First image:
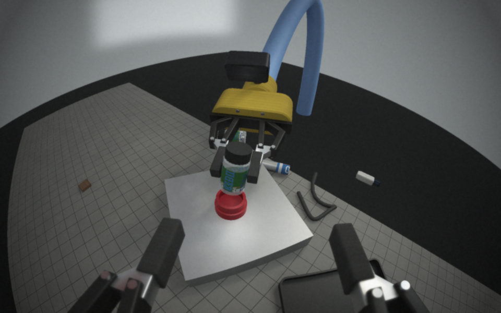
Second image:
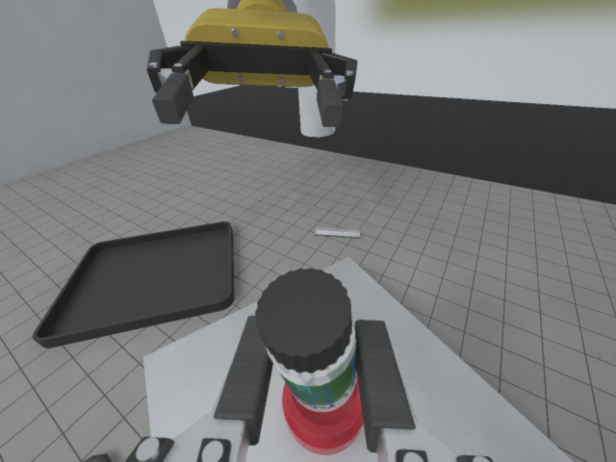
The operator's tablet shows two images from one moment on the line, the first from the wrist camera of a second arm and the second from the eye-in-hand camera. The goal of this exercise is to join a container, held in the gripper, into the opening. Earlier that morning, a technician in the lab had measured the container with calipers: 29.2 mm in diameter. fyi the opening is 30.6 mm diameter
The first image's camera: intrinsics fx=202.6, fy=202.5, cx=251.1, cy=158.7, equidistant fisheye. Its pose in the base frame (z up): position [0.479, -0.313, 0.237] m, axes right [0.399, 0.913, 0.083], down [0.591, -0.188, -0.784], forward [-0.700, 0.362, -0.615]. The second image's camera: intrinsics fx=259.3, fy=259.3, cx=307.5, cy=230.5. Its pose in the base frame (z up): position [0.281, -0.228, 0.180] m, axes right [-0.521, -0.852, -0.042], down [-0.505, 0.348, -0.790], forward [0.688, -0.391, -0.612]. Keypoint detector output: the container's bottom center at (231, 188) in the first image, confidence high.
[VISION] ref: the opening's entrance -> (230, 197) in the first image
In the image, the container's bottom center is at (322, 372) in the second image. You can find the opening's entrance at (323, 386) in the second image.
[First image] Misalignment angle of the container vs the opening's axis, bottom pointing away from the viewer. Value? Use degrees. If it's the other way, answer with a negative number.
-5

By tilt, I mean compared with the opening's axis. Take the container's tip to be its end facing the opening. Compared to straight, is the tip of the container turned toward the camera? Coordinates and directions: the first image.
Yes

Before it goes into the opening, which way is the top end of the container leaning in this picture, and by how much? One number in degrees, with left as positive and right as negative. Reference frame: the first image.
-7°

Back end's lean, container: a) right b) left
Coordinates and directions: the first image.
a

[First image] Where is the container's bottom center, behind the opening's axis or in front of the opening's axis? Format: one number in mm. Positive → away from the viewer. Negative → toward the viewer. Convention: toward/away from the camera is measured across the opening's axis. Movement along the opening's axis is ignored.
+0.5
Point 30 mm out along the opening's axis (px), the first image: (231, 179)
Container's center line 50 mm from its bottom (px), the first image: (238, 152)
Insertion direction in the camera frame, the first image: [-0.08, 0.78, 0.62]
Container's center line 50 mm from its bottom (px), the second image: (305, 315)
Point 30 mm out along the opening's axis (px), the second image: (323, 355)
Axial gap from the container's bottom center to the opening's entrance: 16.0 mm
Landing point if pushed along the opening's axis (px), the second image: (322, 388)
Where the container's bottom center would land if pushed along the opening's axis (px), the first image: (231, 196)
